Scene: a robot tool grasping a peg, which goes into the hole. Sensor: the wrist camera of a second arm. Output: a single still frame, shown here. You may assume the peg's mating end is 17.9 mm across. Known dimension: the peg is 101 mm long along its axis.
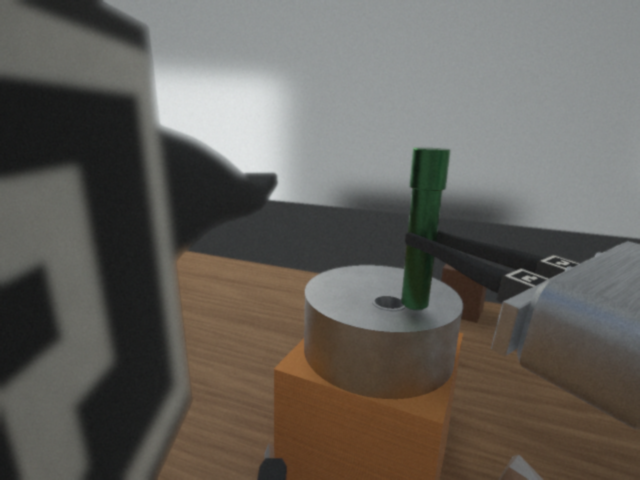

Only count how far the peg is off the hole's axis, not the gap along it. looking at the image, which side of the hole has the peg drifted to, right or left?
right

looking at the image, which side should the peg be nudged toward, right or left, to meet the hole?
left

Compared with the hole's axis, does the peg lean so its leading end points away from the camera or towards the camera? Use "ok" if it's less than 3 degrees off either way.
ok

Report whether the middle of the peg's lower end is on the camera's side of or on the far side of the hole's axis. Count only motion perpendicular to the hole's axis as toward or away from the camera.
Camera's side

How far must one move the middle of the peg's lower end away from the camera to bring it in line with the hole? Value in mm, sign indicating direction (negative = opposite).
+5.3

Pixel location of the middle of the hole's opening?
[389, 302]

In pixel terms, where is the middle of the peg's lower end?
[414, 305]

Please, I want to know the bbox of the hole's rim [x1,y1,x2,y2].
[374, 295, 404, 308]

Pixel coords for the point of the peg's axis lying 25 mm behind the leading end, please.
[418, 270]

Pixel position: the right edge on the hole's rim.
[404, 304]

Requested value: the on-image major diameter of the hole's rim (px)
30

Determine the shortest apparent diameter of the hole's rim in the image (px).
12

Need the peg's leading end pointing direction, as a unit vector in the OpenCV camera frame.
[-0.03, 0.96, 0.29]

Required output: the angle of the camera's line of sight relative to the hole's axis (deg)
65

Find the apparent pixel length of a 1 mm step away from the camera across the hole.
0.6

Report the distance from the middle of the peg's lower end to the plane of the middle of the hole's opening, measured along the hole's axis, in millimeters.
2.2

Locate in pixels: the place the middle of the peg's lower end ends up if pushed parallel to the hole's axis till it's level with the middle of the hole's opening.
[414, 308]
